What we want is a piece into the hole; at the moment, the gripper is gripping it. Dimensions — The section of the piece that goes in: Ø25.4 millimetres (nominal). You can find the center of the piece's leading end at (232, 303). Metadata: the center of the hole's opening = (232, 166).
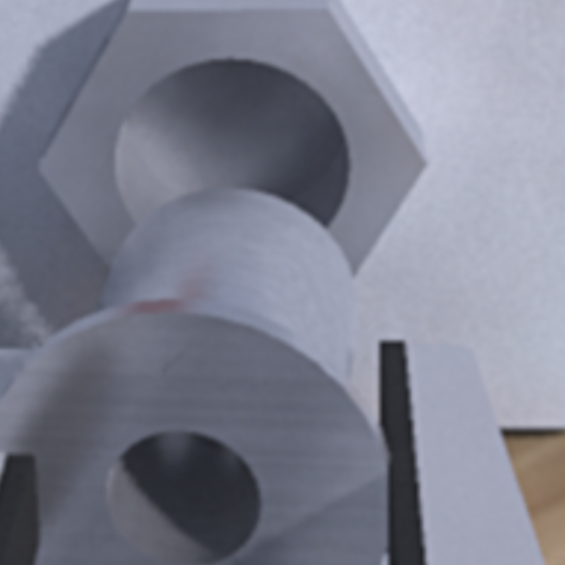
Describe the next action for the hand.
Tilt the piece's back end 5° right and 2° away from the camera, pivoting on its leading end. Shift the piece 1.5 mm left and 7.1 mm towards the camera. Then guide it straight in.

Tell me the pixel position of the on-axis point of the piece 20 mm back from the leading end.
(202, 422)

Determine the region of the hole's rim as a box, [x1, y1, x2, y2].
[115, 59, 349, 269]

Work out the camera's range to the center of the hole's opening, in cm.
16.9 cm

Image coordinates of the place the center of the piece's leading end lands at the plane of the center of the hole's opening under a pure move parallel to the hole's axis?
(240, 224)

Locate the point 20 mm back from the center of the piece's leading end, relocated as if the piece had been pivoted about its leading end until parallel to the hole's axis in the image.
(220, 432)
